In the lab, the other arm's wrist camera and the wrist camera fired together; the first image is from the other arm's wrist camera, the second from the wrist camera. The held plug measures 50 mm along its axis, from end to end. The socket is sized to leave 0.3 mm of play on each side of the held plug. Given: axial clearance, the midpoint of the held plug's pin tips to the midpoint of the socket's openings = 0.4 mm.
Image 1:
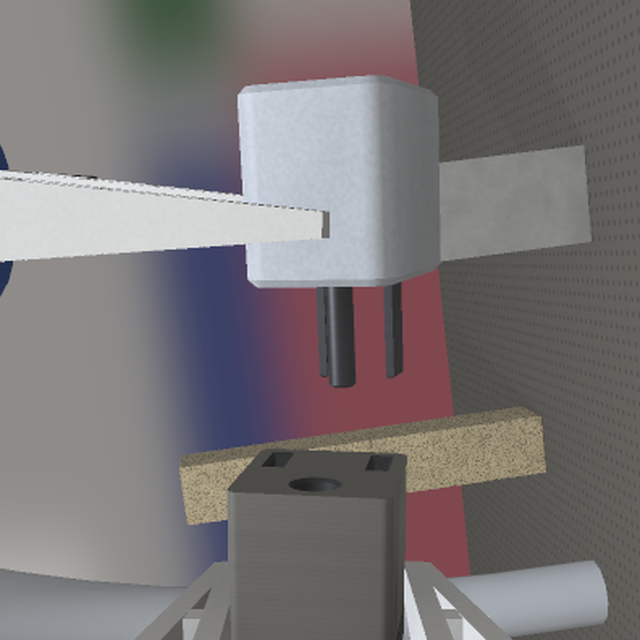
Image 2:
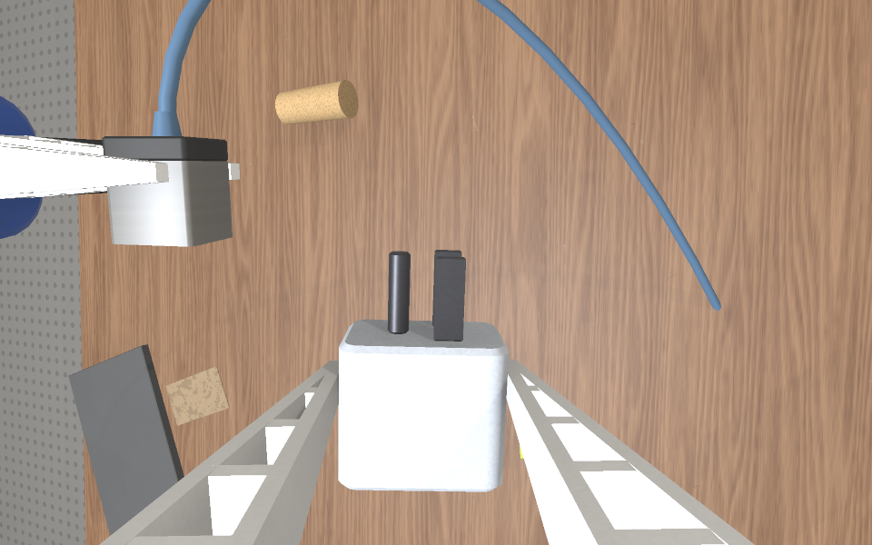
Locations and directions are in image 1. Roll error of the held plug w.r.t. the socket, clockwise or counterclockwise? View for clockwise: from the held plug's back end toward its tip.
Clockwise
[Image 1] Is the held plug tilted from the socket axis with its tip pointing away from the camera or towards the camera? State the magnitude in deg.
Away, 1 deg
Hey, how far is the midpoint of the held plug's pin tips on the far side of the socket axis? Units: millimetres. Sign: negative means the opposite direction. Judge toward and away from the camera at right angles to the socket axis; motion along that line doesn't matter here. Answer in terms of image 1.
64
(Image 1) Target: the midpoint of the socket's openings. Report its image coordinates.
(322, 471)
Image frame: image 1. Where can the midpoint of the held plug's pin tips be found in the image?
(353, 380)
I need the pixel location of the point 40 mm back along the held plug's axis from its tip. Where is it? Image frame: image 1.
(344, 149)
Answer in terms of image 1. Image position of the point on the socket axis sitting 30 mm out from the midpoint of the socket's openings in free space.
(322, 214)
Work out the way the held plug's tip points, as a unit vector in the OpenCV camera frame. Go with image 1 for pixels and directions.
[0.04, 0.98, 0.22]
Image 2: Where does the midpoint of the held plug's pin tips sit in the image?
(426, 252)
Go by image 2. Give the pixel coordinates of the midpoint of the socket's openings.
(175, 240)
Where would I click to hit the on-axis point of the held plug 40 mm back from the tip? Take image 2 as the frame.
(421, 424)
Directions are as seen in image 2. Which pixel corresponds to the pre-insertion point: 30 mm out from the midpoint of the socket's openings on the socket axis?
(184, 356)
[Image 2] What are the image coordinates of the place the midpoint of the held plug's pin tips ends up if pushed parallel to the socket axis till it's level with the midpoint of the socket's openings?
(426, 251)
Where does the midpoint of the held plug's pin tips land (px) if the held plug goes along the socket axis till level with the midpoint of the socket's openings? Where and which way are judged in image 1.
(353, 382)
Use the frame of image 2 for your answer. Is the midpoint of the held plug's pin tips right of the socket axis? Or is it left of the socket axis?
Right
